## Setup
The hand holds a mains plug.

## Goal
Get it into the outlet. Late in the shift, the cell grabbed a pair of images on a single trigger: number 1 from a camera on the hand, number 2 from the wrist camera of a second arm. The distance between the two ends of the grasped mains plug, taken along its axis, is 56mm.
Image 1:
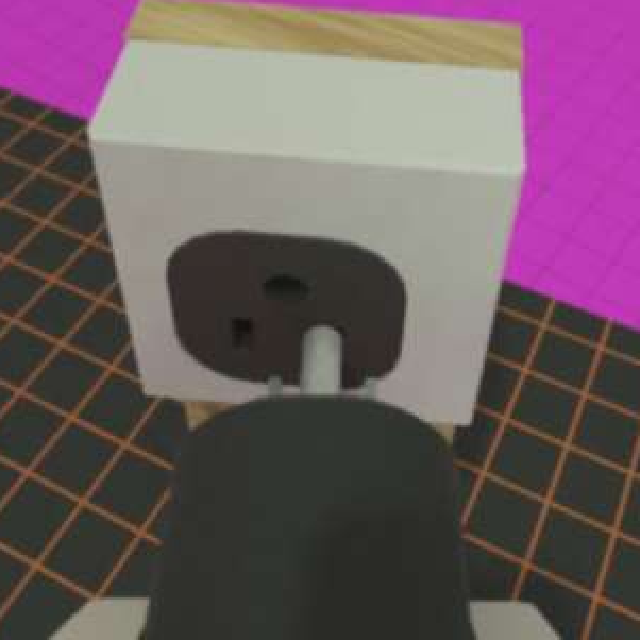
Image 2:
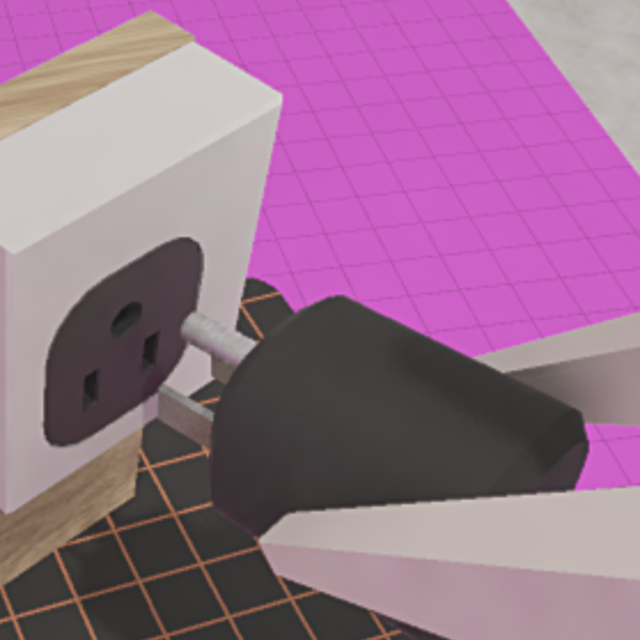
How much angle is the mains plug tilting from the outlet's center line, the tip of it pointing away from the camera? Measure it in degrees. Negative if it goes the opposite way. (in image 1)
+6.1
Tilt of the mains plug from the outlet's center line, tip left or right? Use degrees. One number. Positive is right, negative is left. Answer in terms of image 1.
-3.9
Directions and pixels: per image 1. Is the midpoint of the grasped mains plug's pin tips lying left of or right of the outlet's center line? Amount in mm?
Right, 5.8 mm
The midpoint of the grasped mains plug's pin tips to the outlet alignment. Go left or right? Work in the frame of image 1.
Left
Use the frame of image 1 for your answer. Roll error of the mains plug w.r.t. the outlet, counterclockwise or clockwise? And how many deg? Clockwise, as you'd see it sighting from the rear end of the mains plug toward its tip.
Counterclockwise, 1.4°
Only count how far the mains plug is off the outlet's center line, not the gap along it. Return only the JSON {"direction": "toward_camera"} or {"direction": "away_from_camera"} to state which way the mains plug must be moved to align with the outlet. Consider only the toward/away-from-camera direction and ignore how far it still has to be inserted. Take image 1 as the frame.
{"direction": "away_from_camera"}
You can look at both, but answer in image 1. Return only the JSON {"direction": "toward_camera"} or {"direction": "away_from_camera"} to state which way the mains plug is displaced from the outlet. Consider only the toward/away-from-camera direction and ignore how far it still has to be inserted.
{"direction": "toward_camera"}
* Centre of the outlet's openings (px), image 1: (286, 318)
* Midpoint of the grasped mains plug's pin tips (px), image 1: (323, 366)
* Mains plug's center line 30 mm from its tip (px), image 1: (312, 592)
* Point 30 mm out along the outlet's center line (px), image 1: (249, 530)
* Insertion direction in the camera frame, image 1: [0.08, -0.66, 0.74]
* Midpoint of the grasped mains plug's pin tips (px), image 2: (187, 354)
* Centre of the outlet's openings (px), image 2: (123, 348)
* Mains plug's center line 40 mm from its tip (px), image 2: (414, 483)
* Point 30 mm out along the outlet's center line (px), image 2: (266, 462)
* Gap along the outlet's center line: 7.8 mm
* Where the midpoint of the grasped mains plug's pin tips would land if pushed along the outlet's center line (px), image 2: (151, 326)
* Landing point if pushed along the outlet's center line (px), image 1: (329, 317)
